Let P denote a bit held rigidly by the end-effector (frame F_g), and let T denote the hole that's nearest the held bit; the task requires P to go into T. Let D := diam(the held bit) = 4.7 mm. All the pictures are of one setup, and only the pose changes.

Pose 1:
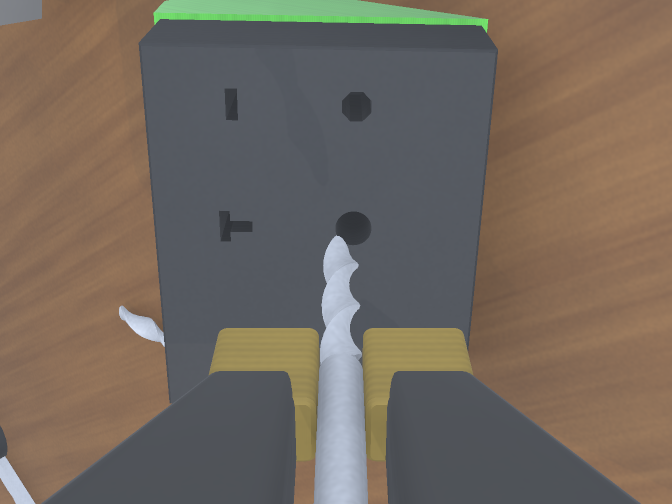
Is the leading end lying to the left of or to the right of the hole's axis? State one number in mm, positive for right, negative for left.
-1.8
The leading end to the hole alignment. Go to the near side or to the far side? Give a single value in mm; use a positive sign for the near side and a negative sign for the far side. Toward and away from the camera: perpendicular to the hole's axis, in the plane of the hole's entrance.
-0.4

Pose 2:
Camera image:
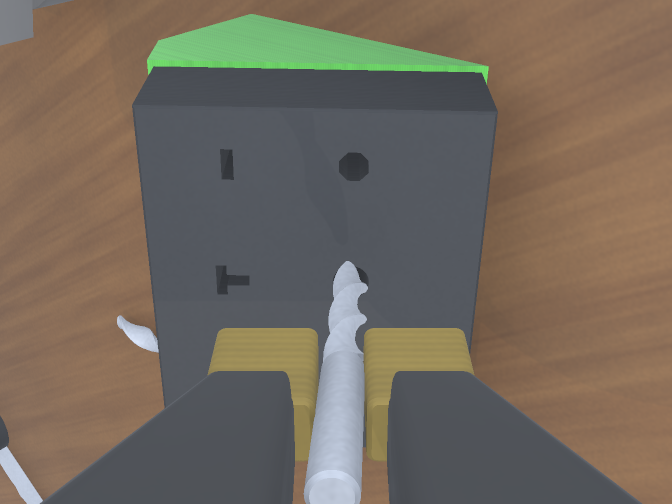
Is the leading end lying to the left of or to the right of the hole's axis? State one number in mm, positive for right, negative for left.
0.1
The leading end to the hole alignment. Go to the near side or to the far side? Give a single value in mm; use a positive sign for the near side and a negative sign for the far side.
-3.5

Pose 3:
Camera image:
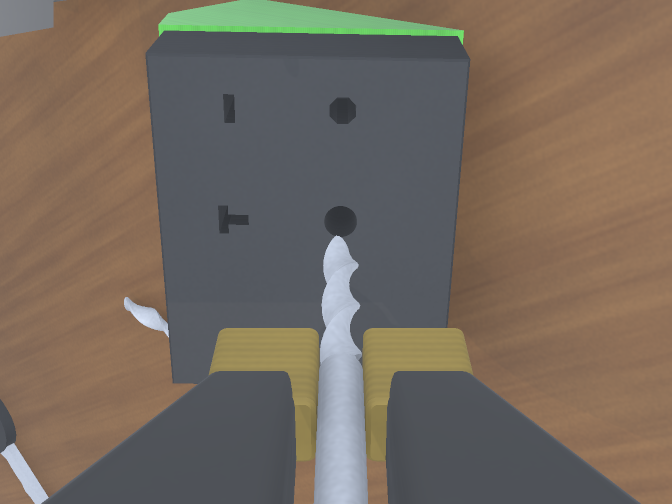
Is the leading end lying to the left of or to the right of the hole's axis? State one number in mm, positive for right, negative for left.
0.1
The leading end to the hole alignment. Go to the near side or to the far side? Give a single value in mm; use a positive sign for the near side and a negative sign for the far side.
-4.4
